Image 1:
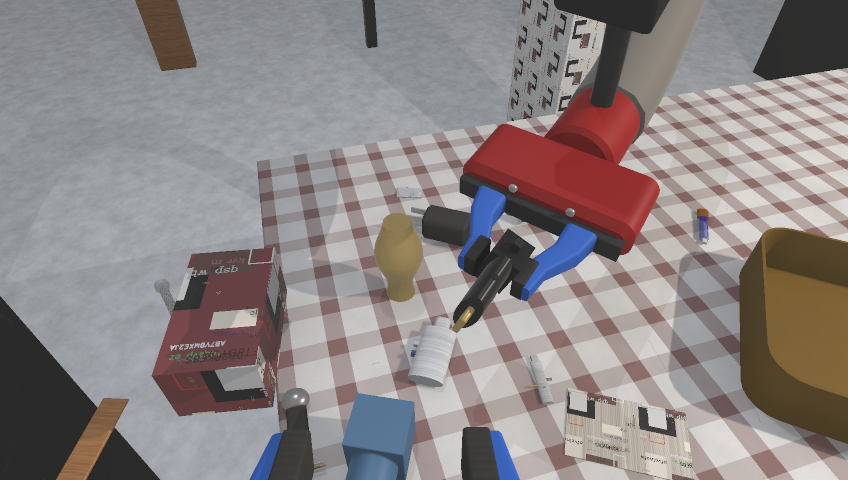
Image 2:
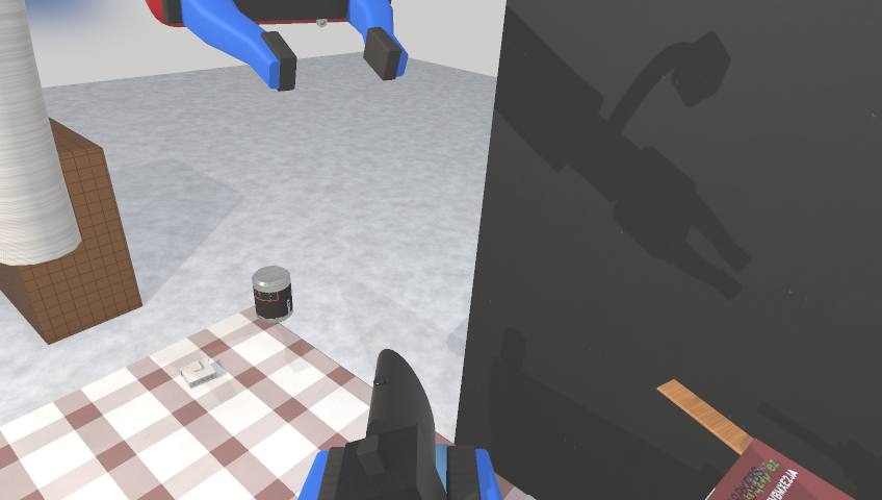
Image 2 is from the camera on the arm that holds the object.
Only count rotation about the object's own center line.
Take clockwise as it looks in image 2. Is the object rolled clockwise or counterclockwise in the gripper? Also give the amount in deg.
Counterclockwise, 18 degrees
